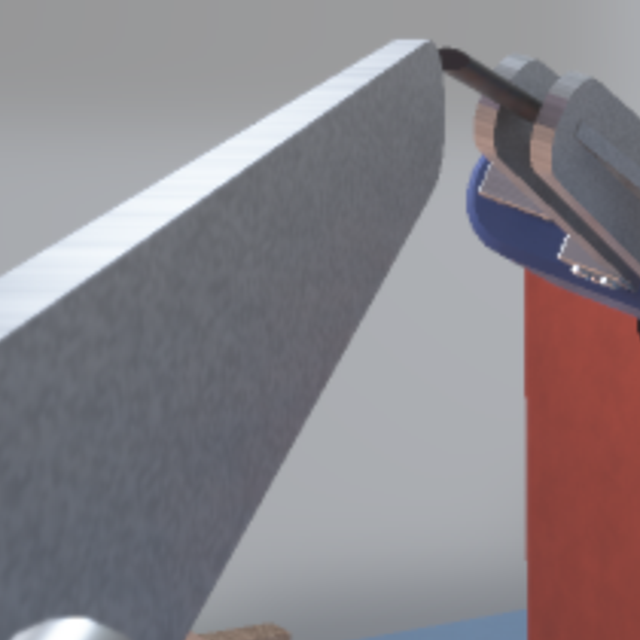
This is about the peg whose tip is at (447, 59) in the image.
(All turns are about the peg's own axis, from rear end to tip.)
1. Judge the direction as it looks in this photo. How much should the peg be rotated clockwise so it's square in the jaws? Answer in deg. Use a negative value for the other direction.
10
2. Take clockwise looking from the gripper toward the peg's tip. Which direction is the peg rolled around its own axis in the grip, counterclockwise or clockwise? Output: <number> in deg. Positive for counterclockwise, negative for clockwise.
-10
